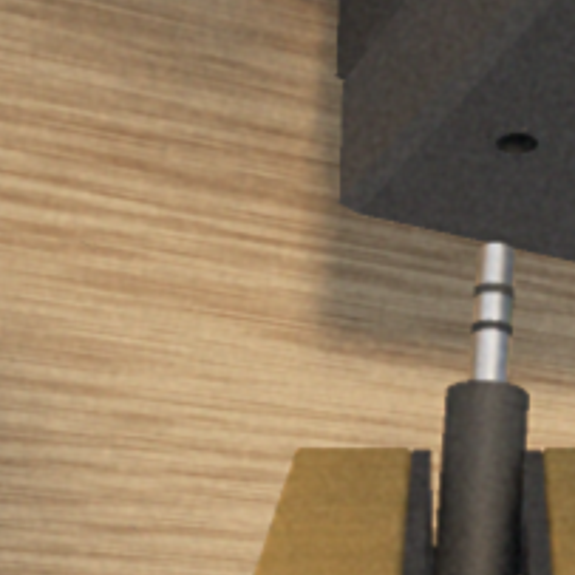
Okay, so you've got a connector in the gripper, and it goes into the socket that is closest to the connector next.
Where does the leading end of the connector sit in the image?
(497, 247)

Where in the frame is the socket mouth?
(516, 143)

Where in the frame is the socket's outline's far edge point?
(516, 154)

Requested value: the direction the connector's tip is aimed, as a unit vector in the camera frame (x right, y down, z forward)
[0.07, -0.96, 0.28]

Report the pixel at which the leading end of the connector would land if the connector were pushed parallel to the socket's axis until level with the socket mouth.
(496, 137)

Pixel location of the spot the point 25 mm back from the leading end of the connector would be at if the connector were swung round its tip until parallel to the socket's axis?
(499, 517)

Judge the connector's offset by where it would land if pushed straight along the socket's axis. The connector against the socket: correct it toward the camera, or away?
away

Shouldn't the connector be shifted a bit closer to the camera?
No

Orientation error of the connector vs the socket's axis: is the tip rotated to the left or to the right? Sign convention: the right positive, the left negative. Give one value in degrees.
4

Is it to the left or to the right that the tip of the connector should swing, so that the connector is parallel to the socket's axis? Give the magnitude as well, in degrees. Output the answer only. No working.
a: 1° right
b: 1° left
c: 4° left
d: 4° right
c

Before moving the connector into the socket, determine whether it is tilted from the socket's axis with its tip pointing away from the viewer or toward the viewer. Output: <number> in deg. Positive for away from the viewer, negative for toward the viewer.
0
